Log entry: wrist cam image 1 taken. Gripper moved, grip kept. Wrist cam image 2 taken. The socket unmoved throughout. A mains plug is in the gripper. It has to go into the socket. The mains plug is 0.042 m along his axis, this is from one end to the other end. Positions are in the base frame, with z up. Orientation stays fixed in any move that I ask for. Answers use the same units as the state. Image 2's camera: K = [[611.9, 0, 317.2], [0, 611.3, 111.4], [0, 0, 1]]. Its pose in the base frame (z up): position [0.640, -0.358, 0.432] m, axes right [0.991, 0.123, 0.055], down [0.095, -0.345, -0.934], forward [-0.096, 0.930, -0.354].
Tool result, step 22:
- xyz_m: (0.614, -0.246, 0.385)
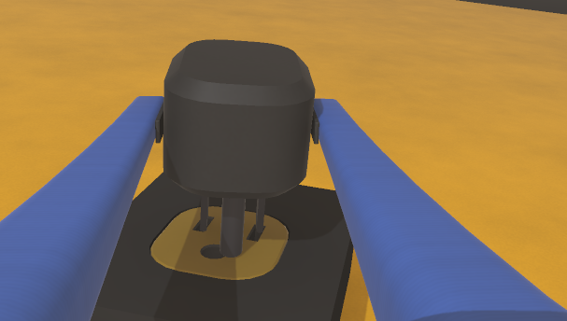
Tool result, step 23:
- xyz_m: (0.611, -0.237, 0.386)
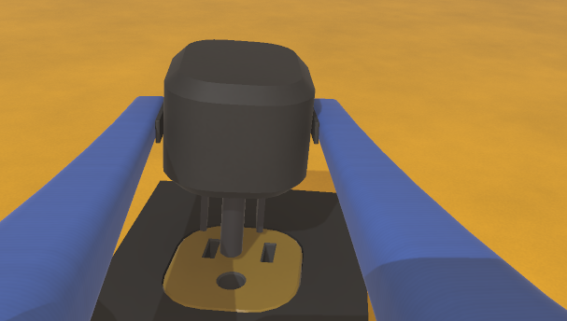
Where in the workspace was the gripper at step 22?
(0.614, -0.246, 0.385)
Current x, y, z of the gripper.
(0.611, -0.237, 0.386)
